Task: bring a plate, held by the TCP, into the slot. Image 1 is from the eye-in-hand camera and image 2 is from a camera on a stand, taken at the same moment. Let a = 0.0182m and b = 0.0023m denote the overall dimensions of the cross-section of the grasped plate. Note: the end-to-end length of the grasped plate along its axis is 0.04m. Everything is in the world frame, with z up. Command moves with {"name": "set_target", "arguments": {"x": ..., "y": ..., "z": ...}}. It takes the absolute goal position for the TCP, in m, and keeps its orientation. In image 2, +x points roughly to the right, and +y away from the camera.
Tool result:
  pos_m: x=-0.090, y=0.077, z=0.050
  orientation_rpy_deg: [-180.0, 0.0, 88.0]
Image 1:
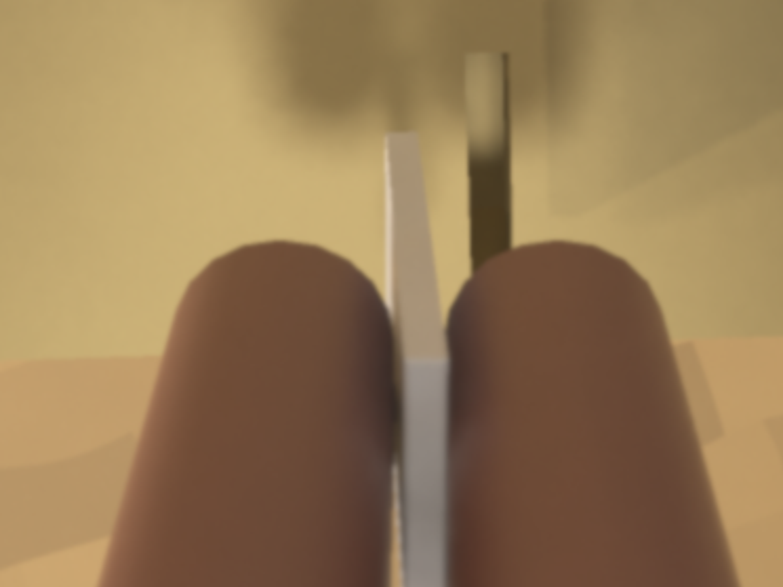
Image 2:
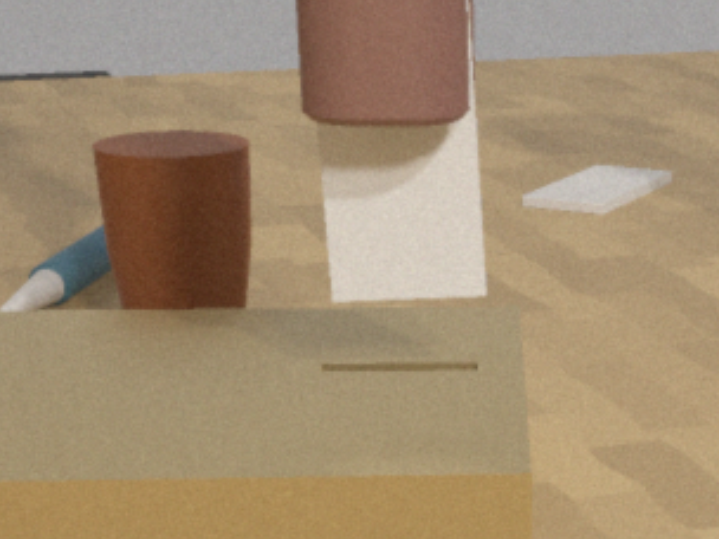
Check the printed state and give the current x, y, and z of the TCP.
x=-0.090, y=0.077, z=0.050
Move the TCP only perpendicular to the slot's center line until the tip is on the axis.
{"name": "set_target", "arguments": {"x": -0.092, "y": 0.084, "z": 0.050}}
